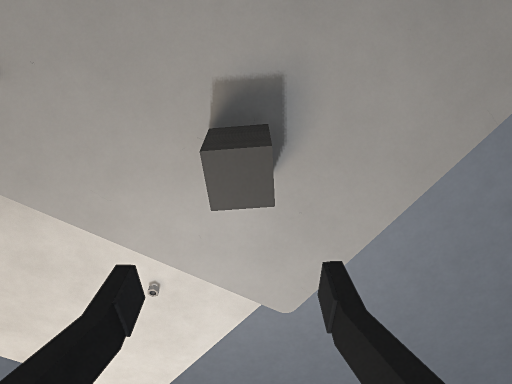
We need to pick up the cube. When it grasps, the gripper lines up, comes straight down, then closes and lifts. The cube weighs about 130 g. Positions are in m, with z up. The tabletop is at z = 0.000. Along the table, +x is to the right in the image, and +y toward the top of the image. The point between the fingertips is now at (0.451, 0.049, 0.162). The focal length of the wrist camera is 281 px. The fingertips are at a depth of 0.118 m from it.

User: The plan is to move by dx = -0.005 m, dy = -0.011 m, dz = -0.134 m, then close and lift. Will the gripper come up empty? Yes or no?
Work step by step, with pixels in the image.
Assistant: Open fingertips: (191, 166) and (279, 165)
Their height above the table: 0.028 m
Way in: clear.
The fingers overlap it by 0.025 m from their tips.
Width at the pads: 0.053 m
Once gripped, the pads press on it head-on.
Weight: about 130 g
Center of mass: (240, 165), 0.001 m horizontally from the middle of where it's gripped
The pads can hold that.
Answer: No

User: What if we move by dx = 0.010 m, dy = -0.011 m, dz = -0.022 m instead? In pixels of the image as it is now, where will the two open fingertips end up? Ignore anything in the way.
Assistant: (180, 262) and (327, 260)

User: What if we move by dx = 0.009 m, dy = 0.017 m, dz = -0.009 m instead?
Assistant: (162, 235) and (342, 233)
